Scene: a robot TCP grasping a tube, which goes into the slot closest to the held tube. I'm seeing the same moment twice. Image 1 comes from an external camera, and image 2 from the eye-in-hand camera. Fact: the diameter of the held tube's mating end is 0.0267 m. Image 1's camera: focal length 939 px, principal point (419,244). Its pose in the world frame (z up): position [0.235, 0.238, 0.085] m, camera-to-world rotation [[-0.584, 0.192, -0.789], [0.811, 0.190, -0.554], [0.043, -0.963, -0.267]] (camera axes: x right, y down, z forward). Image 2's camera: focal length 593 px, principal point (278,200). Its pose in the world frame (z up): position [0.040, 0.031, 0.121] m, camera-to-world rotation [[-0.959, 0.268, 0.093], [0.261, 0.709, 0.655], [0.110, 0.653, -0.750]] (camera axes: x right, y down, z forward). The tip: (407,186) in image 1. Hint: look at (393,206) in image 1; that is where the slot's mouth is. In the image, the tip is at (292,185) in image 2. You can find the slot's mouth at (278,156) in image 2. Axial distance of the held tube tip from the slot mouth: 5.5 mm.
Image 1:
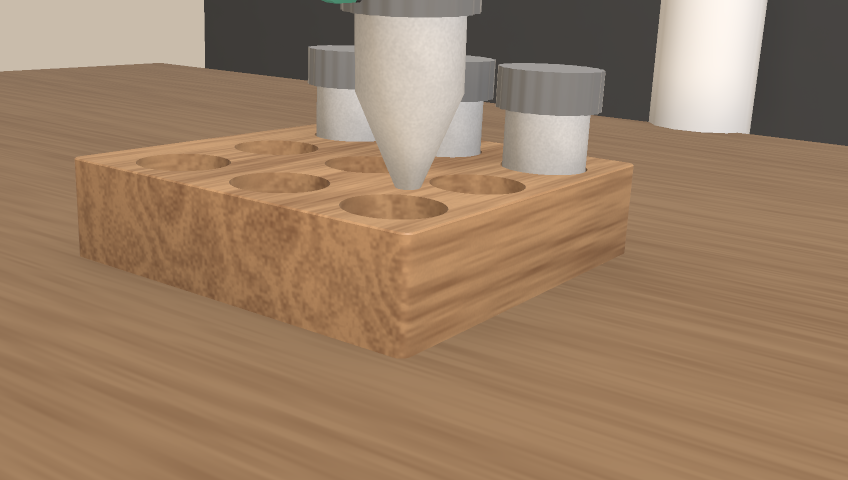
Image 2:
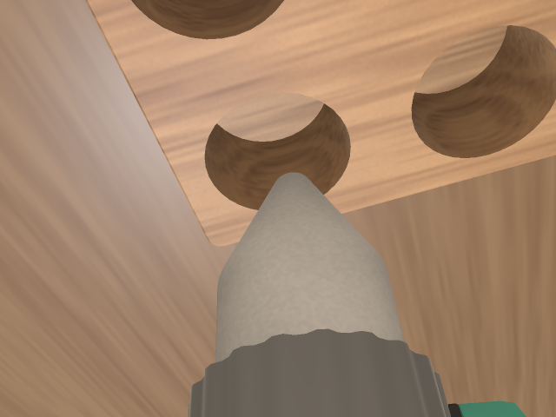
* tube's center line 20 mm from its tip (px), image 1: (409,107)
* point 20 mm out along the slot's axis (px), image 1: (396,127)
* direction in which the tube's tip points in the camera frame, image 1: [-0.02, 0.94, 0.33]
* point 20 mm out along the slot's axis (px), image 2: (291,229)
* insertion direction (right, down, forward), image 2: [-0.11, -0.65, 0.75]
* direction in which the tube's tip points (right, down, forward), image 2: [-0.05, -0.68, 0.73]
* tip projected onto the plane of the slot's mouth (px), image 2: (288,167)
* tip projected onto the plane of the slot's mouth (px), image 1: (407,207)

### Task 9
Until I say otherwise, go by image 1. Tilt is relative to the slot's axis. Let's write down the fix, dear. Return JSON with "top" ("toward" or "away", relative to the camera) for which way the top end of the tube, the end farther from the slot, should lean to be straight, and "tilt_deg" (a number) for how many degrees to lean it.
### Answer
{"top": "away", "tilt_deg": 3.7}

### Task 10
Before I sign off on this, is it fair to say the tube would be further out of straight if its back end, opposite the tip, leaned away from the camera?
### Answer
No

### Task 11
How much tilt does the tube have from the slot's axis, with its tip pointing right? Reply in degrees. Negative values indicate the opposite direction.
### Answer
1.3

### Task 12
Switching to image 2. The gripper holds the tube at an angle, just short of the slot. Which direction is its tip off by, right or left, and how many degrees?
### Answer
Right, 3.6 degrees

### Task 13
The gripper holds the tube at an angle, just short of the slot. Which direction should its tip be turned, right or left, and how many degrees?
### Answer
Left, 3.6 degrees
